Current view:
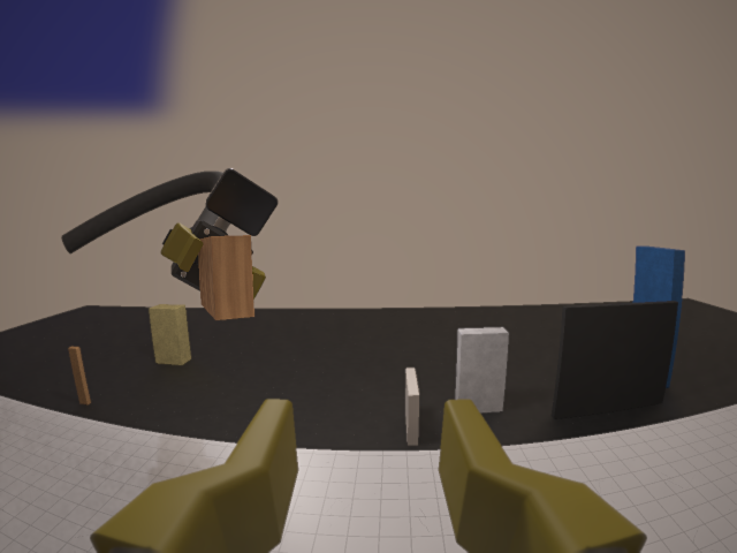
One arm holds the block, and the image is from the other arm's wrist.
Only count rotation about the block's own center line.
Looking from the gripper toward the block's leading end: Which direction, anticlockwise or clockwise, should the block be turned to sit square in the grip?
anticlockwise
